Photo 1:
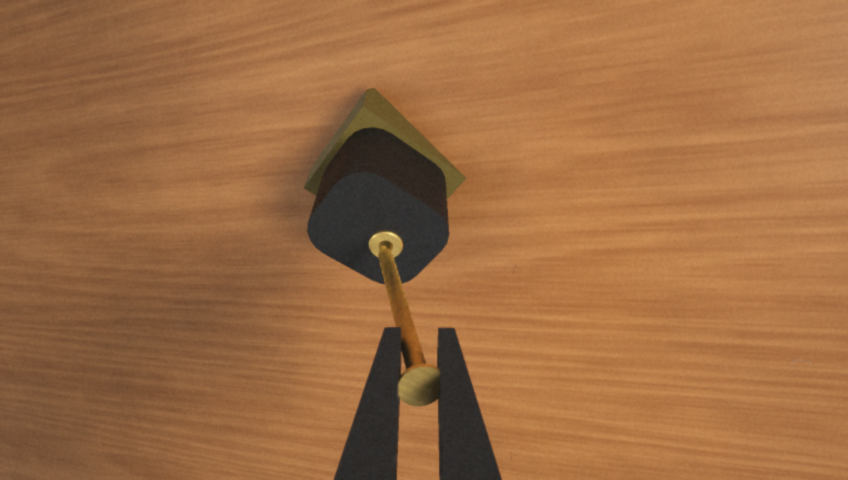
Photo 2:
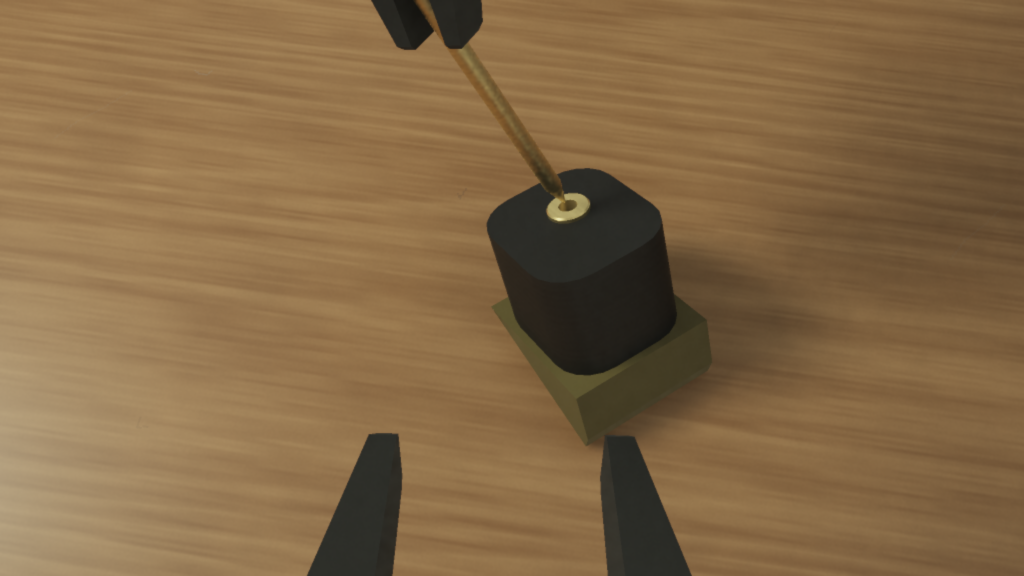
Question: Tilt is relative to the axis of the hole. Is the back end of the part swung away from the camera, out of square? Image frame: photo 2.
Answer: No

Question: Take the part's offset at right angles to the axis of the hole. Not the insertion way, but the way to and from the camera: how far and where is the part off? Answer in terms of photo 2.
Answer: 2.4 mm too close to the camera

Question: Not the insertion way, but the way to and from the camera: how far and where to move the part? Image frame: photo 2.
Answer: 2.4 mm farther from the camera

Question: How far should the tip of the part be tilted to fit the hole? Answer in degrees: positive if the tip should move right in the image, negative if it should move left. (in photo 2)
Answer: -16°
